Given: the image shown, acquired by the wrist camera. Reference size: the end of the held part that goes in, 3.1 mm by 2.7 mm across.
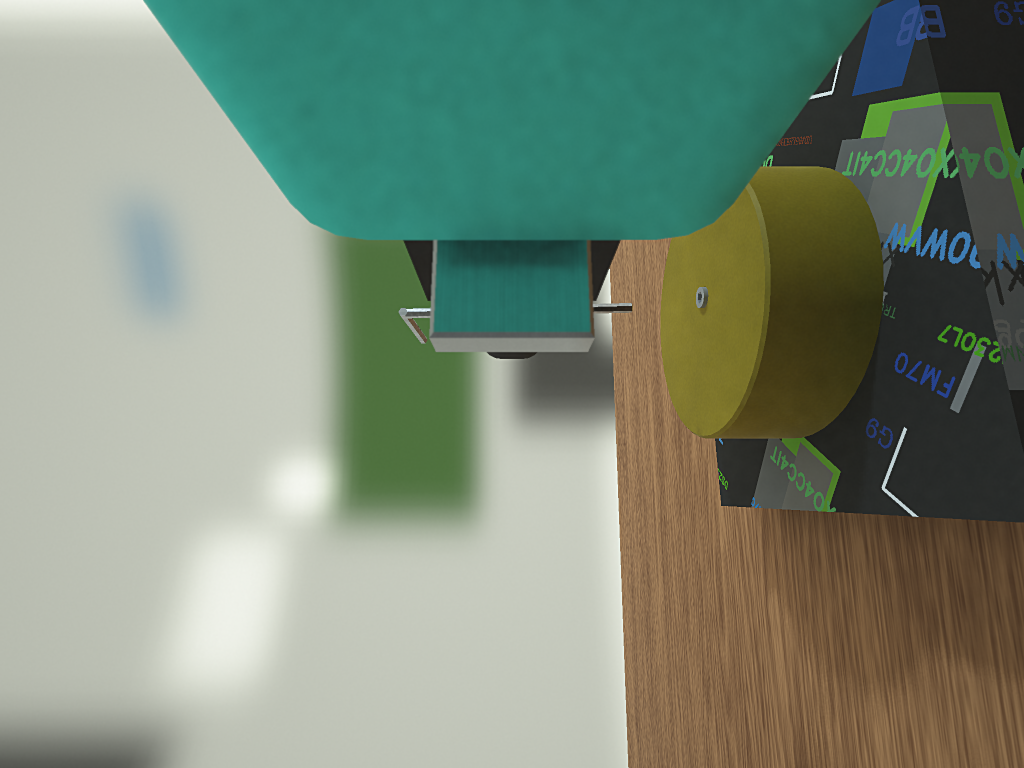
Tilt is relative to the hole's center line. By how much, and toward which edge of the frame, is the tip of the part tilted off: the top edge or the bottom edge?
2° toward the top edge

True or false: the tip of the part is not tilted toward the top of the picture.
False

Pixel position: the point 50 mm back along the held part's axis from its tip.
(475, 311)

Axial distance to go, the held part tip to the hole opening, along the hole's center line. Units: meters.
0.0226 m

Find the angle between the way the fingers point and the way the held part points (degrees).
94°

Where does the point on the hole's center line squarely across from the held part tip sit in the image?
(629, 297)

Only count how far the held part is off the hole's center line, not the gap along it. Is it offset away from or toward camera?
Toward

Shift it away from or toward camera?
Away

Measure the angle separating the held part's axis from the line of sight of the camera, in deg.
80°

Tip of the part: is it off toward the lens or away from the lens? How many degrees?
Toward the lens, 4°

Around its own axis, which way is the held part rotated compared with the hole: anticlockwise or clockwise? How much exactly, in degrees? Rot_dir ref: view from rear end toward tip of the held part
Hard to tell from this view: somewhere between 37° clockwise and 11° anticlockwise. I'd look again from closer, or from another side.

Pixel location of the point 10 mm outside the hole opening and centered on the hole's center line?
(668, 297)

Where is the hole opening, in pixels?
(699, 297)

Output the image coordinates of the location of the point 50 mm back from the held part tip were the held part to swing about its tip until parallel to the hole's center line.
(474, 307)

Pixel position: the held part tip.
(631, 307)

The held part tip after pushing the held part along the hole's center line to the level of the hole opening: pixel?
(703, 307)
